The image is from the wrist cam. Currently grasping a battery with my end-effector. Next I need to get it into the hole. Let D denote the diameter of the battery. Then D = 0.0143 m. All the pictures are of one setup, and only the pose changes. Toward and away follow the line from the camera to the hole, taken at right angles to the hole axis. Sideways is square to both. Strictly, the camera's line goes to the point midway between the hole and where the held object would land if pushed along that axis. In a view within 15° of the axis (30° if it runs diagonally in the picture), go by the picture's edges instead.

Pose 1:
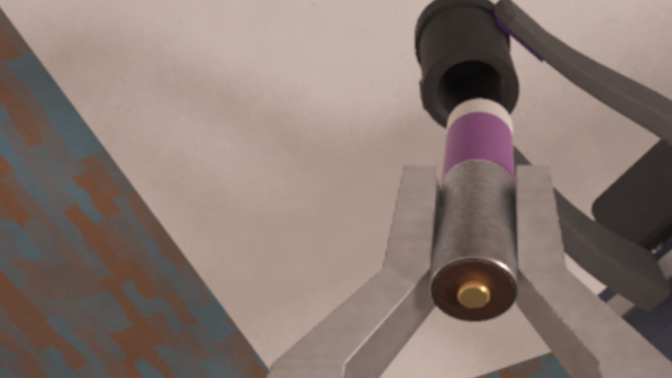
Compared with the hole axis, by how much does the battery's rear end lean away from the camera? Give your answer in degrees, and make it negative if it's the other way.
0
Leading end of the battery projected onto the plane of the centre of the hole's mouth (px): (471, 79)
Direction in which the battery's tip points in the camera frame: [-0.01, -0.49, 0.87]
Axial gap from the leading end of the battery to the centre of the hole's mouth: 0.0230 m

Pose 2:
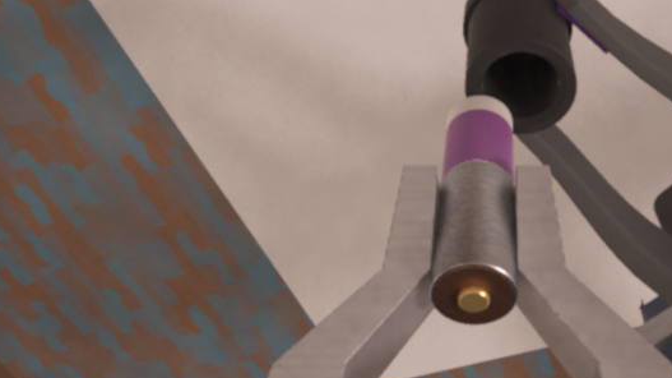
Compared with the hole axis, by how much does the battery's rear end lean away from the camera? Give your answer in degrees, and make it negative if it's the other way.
0
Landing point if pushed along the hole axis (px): (480, 115)
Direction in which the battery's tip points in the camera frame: [-0.01, -0.53, 0.85]
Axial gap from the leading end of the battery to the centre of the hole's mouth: 0.0027 m

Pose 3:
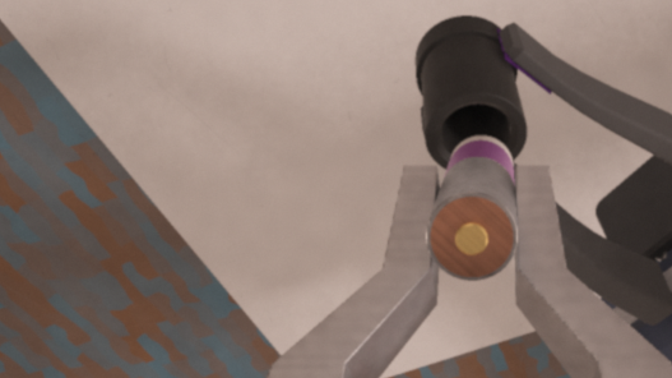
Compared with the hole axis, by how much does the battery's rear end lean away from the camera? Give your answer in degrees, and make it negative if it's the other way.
-27
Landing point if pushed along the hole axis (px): (476, 135)
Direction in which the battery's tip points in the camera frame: [0.00, -0.12, 0.99]
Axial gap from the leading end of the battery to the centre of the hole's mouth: 0.0117 m

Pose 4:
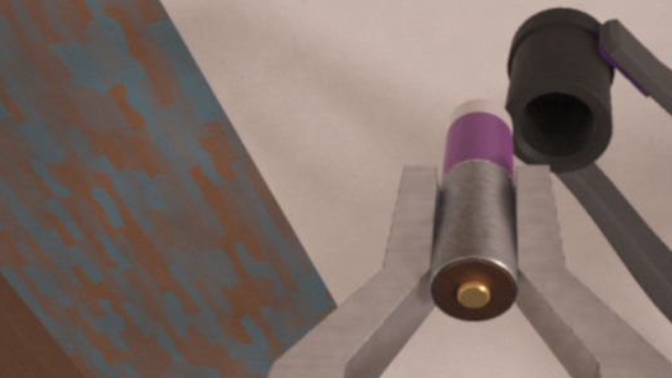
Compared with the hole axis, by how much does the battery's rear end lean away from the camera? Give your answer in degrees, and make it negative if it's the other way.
-1
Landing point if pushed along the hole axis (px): (480, 122)
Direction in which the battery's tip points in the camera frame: [-0.01, -0.49, 0.87]
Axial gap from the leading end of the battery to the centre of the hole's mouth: 0.0017 m

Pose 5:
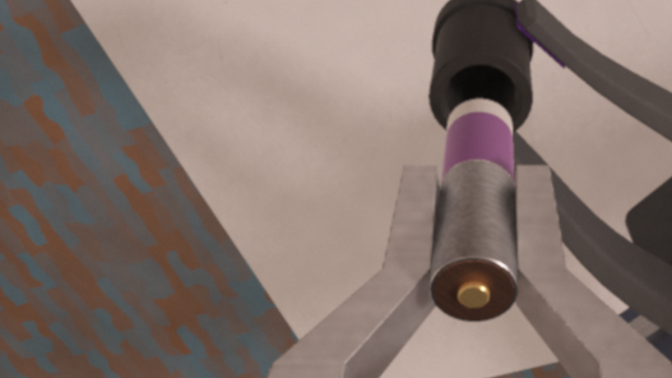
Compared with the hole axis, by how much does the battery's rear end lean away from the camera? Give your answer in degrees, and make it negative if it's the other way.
0
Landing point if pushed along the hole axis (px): (480, 99)
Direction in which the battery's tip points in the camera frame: [-0.01, -0.49, 0.87]
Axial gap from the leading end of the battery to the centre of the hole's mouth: 0.0118 m

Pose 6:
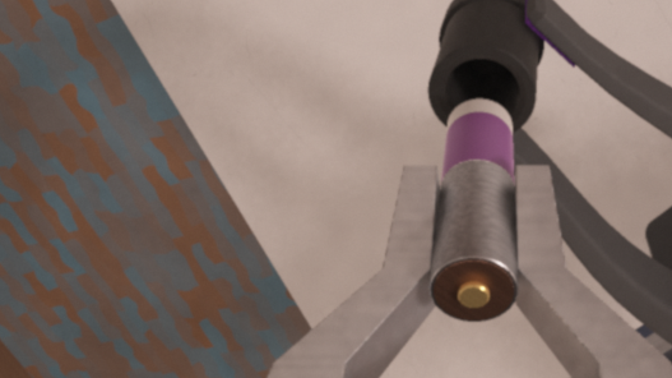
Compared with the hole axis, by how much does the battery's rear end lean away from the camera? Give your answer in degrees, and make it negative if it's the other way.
0
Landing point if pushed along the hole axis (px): (482, 112)
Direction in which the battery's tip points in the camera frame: [-0.01, -0.49, 0.87]
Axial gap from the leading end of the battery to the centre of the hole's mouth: 0.0063 m

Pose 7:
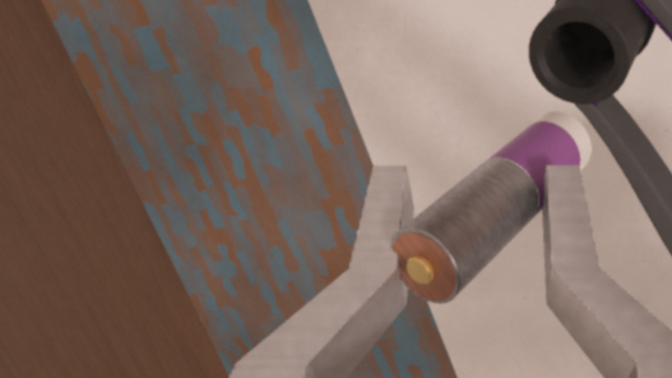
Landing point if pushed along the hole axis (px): (583, 102)
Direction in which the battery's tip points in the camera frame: [0.52, -0.37, 0.77]
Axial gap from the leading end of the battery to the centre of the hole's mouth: 0.0205 m

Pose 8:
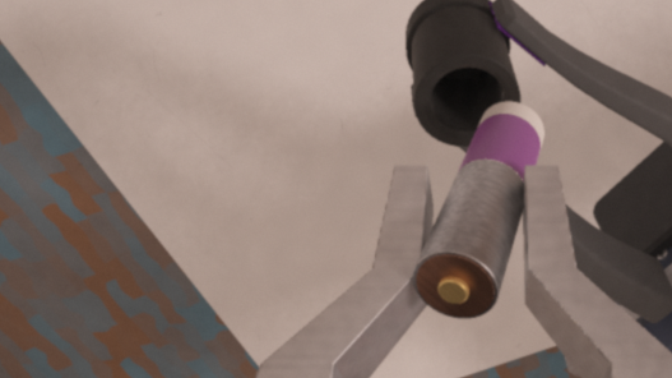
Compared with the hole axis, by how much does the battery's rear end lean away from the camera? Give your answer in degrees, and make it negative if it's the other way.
-5
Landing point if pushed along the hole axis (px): (506, 107)
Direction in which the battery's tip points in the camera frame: [0.20, -0.47, 0.86]
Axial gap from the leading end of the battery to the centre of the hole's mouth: 0.0096 m
